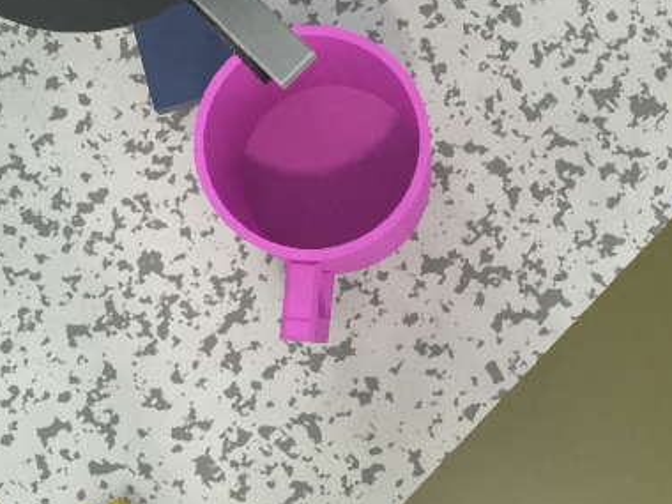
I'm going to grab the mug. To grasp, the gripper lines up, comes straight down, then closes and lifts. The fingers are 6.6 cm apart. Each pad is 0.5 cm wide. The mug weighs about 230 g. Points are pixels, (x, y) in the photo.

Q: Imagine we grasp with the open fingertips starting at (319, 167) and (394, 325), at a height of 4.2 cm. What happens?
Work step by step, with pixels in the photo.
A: Way in: clear.
The fingers overlap it by 5.3 cm from their tips.
Width at the pads: 0.2 cm
Once gripped, the pads press on it head-on.
Weight: about 230 g
Center of mass: (323, 178), 3.3 cm horizontally from the middle of where it's gripped
The pads can hold that.
Answer: It's held firmly, and lifts cleanly.
